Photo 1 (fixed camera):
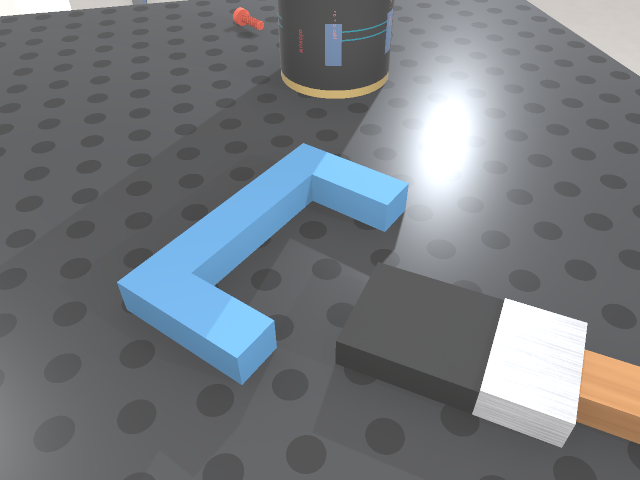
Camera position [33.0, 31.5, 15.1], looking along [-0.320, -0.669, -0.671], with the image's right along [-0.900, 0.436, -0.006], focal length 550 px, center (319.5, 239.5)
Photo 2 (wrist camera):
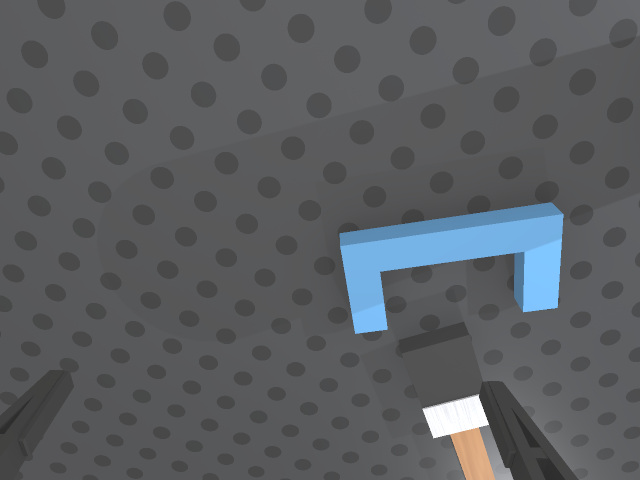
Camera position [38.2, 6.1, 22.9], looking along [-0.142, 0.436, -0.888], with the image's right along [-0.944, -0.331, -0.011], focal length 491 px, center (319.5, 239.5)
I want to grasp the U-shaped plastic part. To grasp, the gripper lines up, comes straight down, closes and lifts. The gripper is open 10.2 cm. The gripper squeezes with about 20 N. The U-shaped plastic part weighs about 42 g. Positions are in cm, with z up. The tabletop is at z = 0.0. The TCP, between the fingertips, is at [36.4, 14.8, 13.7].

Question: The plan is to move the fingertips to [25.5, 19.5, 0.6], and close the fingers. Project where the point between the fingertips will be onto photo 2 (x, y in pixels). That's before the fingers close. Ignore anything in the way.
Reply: [459, 324]

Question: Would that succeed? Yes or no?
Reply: No
